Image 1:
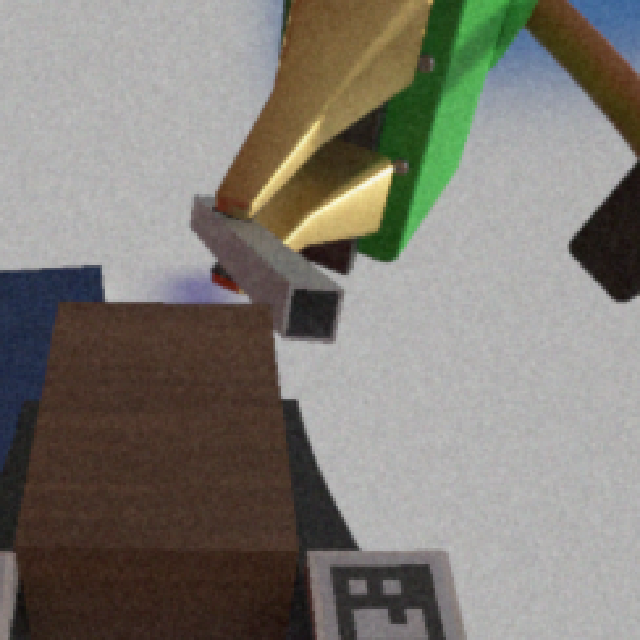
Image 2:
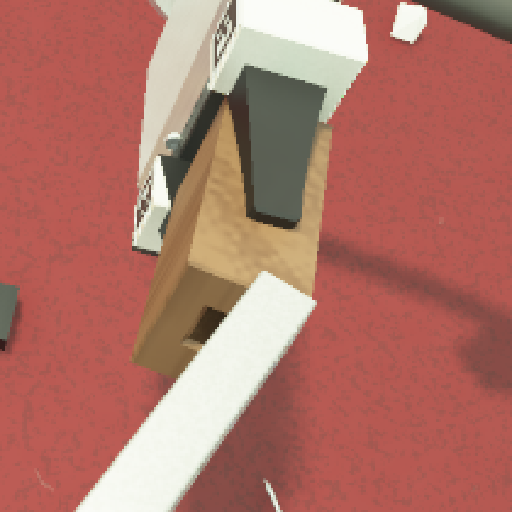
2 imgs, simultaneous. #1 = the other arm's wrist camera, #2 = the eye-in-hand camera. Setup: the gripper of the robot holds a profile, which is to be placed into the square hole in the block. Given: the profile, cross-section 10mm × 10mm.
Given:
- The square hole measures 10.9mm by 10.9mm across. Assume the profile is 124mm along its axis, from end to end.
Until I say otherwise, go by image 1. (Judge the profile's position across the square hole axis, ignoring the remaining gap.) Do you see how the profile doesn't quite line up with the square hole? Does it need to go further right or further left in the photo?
It needs to go further left.

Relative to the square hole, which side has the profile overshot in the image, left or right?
Right

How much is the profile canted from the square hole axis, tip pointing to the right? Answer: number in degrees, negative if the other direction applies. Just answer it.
9.3

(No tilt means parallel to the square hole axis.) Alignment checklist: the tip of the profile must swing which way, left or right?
left

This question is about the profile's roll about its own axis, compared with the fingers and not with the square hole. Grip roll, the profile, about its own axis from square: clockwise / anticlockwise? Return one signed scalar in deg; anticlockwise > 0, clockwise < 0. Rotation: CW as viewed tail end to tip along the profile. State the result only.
10.9

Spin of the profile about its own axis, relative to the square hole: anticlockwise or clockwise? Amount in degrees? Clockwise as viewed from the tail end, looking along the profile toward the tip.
Anticlockwise, 6.9 degrees

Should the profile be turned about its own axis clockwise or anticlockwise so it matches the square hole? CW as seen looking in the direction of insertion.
Clockwise

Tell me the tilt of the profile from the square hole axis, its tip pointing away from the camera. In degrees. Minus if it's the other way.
-19.0

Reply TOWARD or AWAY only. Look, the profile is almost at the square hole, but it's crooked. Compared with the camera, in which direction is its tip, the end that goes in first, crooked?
TOWARD

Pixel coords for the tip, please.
[312, 313]

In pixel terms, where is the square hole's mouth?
[173, 352]

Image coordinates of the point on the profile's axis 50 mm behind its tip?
[257, 260]

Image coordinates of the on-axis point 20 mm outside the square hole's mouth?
[174, 287]

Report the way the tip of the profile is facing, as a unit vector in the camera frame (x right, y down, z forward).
[0.10, 0.40, -0.91]

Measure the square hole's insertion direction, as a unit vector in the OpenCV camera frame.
[-0.03, 0.69, -0.73]

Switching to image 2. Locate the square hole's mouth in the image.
[223, 337]

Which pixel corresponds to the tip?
[280, 303]

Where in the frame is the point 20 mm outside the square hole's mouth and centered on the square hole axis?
[206, 421]

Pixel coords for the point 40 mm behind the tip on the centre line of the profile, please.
[147, 482]

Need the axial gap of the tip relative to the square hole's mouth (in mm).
10.0 mm

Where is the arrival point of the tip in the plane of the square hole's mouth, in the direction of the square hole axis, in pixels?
[286, 260]

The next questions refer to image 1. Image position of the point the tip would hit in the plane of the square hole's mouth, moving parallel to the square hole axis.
[318, 347]
